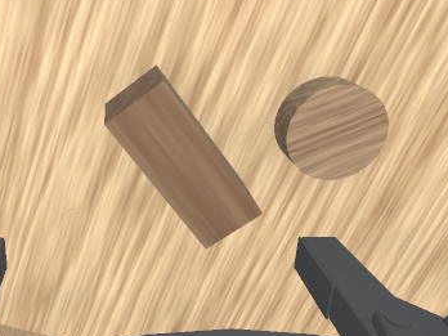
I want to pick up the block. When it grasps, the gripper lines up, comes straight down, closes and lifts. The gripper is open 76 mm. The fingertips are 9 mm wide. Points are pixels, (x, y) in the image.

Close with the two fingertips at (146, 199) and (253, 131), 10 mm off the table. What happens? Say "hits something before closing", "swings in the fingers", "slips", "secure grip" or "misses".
secure grip
